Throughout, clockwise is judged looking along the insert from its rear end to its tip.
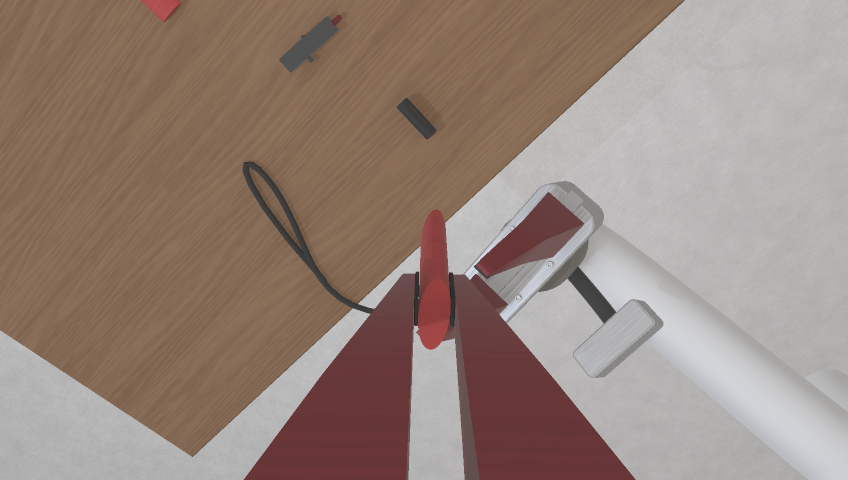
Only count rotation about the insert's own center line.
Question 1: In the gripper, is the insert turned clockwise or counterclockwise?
Clockwise

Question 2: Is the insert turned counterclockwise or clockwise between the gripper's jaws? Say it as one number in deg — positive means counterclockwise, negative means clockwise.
-4
